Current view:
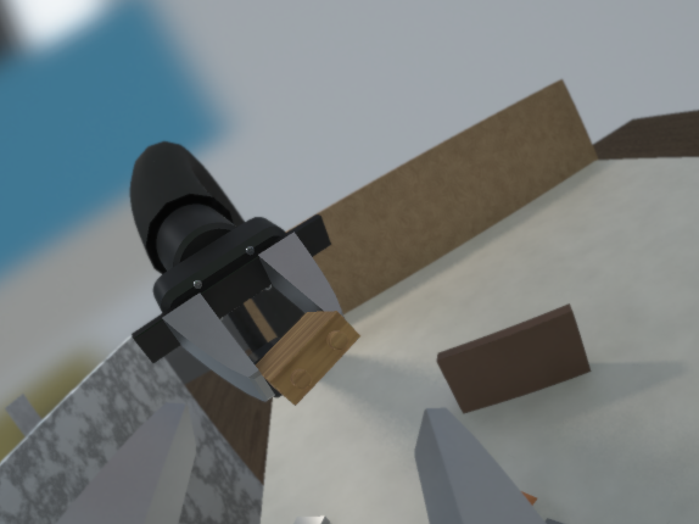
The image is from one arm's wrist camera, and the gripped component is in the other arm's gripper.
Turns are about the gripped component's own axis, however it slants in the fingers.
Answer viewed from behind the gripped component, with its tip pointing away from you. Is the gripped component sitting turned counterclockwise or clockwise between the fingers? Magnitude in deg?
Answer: clockwise, 11°
